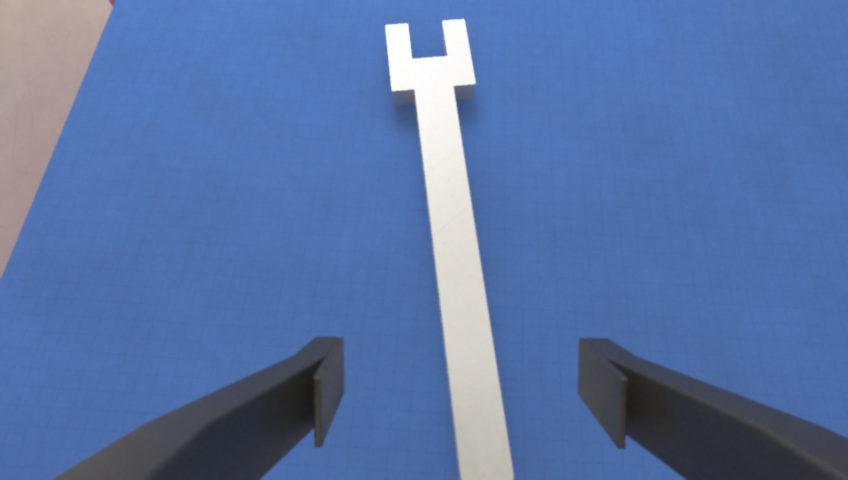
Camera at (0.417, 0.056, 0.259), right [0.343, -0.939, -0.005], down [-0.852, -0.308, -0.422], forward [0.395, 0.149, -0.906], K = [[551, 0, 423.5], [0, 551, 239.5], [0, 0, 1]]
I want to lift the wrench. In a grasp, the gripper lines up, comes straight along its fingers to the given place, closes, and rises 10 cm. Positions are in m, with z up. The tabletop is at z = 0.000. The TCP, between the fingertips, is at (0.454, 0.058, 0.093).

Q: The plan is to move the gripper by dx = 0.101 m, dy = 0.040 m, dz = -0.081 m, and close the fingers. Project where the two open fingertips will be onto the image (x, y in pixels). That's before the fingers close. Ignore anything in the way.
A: (372, 187) and (508, 188)

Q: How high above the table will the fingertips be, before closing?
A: 0.012 m

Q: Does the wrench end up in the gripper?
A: Yes
